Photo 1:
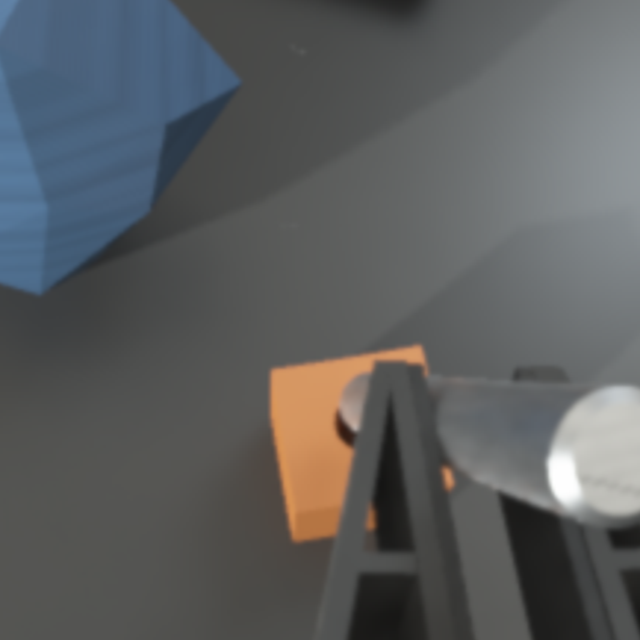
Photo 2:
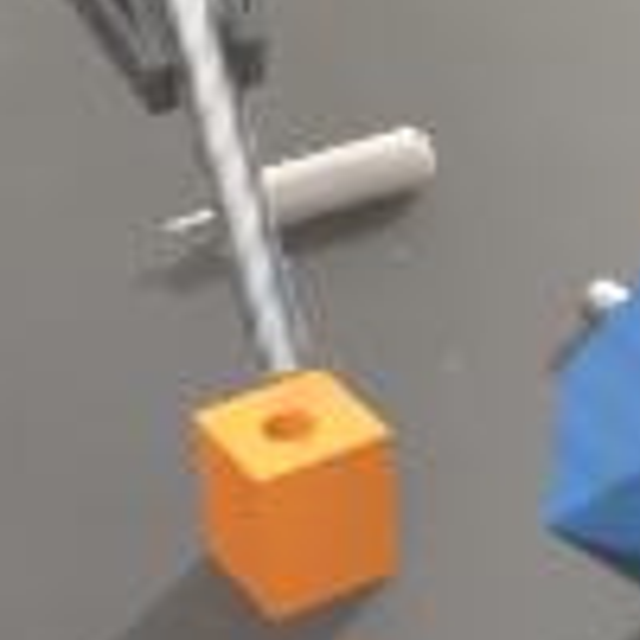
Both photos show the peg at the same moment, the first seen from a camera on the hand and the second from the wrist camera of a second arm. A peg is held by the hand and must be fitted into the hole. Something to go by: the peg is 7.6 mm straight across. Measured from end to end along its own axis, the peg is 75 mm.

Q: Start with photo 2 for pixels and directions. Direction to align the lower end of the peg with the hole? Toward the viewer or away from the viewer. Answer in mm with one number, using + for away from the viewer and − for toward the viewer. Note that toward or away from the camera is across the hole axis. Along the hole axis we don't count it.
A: 0.0
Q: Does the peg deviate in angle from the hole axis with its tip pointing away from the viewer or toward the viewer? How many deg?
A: toward, 17°
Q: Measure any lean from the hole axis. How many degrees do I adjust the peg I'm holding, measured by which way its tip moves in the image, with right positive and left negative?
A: -11°
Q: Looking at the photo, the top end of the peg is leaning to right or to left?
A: left
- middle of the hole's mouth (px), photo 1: (364, 422)
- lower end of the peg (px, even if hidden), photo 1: (370, 402)
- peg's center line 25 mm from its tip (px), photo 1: (415, 413)
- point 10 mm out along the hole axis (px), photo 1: (370, 399)
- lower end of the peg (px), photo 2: (284, 370)
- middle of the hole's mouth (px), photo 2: (288, 426)
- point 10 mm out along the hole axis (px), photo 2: (283, 363)
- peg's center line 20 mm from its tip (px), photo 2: (245, 226)
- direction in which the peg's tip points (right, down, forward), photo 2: [0.18, 0.90, 0.39]
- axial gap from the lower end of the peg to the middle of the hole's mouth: 8.9 mm
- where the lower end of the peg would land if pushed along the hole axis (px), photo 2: (288, 426)
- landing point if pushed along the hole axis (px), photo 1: (364, 422)
